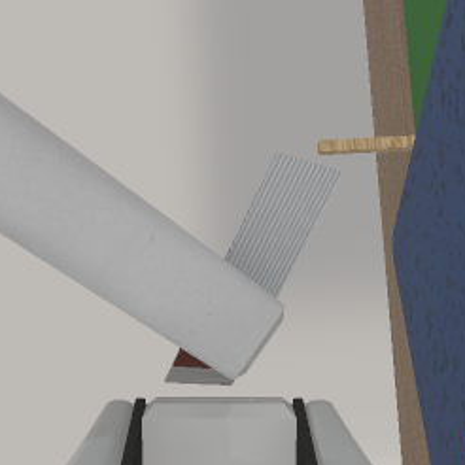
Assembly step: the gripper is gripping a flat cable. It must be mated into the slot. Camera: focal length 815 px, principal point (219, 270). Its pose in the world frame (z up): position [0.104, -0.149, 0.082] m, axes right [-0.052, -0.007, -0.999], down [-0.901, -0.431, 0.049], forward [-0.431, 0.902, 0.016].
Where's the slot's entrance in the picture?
(212, 400)
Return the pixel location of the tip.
(199, 383)
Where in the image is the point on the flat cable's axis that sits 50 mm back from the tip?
(309, 167)
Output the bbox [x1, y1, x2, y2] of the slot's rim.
[168, 399, 255, 401]
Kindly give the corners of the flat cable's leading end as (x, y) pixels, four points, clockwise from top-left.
(164, 380), (229, 383), (231, 385), (165, 382)
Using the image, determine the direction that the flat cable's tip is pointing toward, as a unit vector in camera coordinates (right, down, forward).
[-0.42, 0.84, 0.34]
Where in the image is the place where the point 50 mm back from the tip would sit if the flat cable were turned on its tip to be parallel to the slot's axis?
(198, 136)
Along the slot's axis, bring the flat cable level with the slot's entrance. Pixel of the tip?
(199, 403)
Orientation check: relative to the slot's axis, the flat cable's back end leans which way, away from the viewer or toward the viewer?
Toward
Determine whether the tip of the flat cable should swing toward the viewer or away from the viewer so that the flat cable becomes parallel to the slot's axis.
Toward
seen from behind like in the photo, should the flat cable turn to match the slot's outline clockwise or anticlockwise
clockwise
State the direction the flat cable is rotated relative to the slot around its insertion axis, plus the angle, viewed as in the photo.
counterclockwise, 36°
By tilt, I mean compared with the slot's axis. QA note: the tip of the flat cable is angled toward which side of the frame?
Left
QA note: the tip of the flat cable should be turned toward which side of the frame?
Right
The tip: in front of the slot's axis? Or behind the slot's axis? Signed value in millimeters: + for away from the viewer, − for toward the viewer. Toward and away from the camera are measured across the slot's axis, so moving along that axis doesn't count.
-2
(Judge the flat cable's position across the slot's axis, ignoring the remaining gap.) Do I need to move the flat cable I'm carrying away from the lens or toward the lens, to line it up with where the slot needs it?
I need to move it away from the lens.
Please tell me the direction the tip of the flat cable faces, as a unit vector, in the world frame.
[-0.88, -0.06, 0.46]
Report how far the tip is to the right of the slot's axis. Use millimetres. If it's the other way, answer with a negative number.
-3
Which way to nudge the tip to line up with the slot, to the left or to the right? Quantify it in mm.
Right, 3 mm
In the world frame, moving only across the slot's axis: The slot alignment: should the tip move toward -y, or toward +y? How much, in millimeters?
+y, 2 mm
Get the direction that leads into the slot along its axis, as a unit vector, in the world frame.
[-0.94, -0.33, 0.05]
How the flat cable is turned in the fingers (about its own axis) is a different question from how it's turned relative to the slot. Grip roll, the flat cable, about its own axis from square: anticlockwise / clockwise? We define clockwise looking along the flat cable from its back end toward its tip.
Anticlockwise
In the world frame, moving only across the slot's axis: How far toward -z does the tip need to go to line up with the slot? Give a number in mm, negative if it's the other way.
3
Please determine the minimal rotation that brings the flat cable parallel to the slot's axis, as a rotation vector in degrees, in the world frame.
[9, -23, 14]
